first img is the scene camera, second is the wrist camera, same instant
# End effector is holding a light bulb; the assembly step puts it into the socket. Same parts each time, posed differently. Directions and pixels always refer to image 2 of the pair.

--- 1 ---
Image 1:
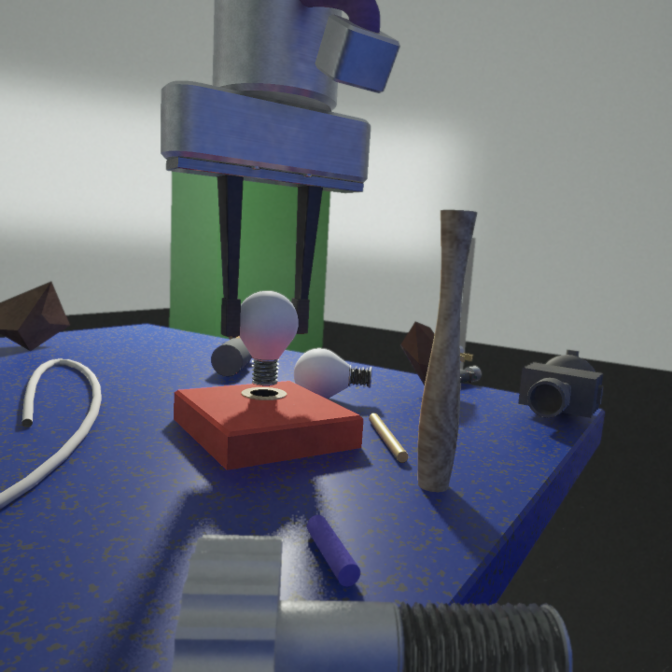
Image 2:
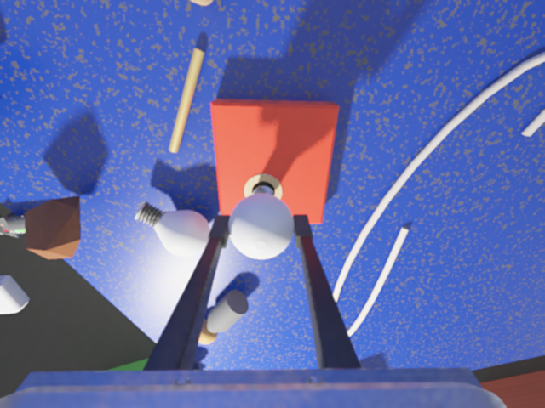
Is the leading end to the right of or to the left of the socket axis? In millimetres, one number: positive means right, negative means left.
0

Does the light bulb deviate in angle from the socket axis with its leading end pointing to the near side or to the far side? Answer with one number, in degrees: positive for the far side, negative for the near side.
0
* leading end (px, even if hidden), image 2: (263, 195)
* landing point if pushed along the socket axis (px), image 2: (263, 192)
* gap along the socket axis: 6 mm

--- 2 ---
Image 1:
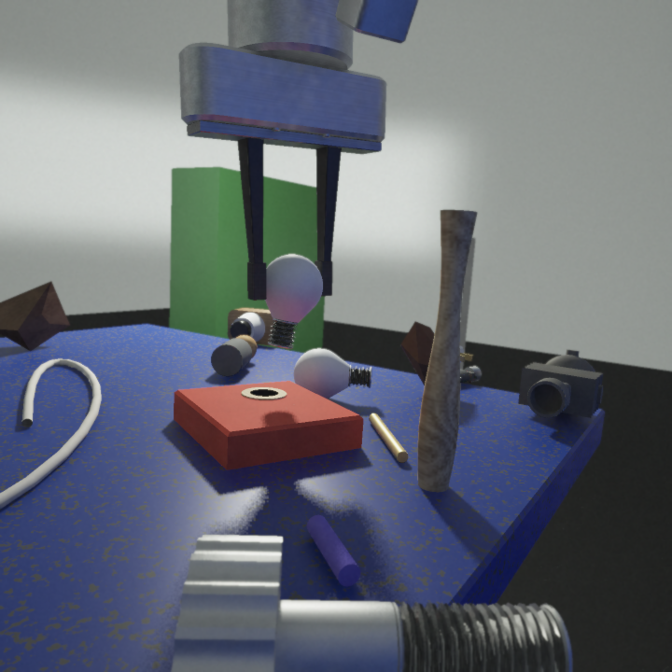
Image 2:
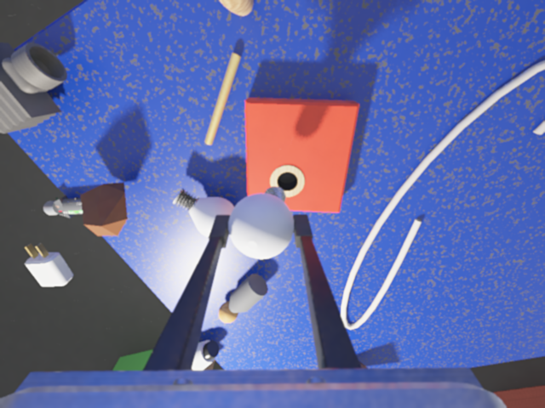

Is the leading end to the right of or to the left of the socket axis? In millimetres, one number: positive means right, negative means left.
-9

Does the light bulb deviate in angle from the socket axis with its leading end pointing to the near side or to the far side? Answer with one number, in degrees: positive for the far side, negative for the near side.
0
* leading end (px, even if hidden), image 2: (275, 196)
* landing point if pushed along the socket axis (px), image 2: (276, 179)
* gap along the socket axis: 30 mm

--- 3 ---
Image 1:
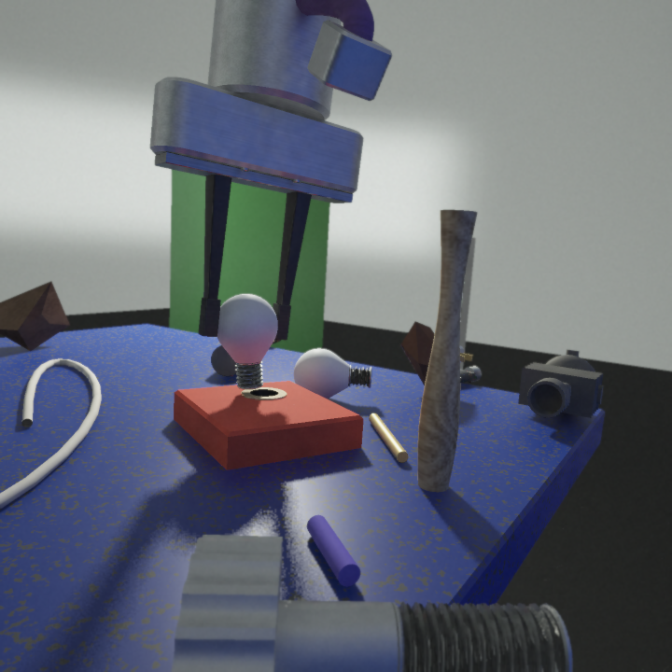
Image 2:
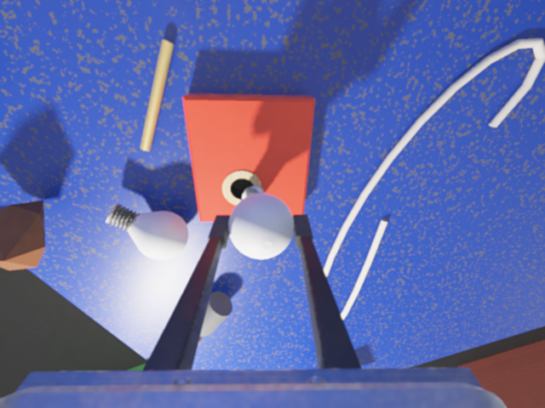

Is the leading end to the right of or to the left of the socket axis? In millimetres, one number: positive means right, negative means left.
8
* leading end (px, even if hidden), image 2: (253, 195)
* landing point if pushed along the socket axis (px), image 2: (253, 193)
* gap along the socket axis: 4 mm

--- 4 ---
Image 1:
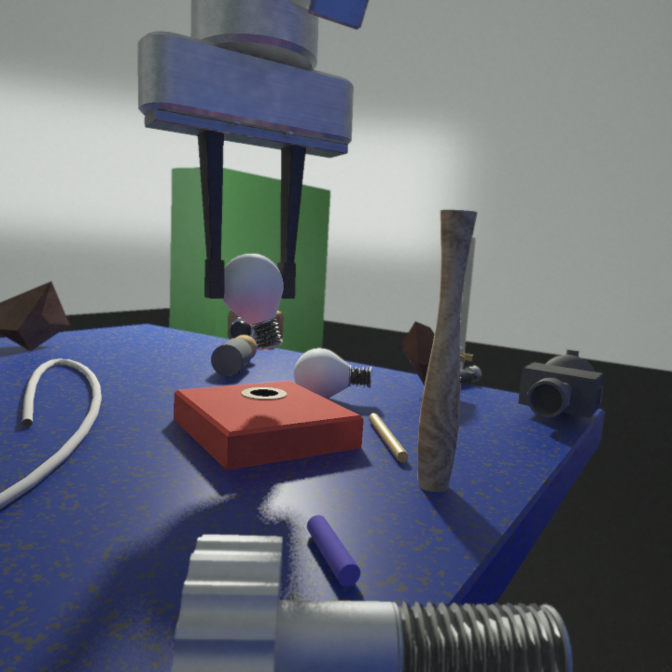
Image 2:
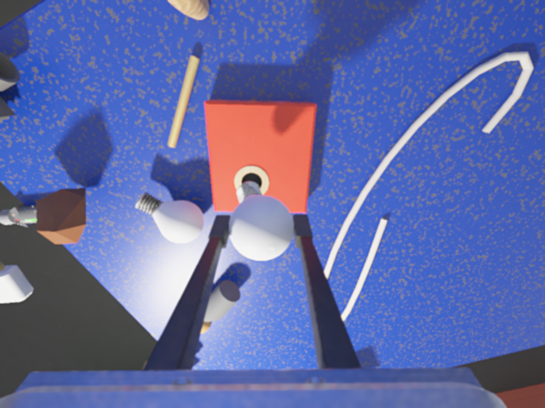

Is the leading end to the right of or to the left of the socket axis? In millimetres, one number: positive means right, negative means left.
-1

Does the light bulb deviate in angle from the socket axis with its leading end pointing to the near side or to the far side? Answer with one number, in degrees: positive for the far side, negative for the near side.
-9
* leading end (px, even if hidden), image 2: (248, 190)
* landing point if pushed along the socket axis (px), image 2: (251, 176)
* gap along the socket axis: 31 mm
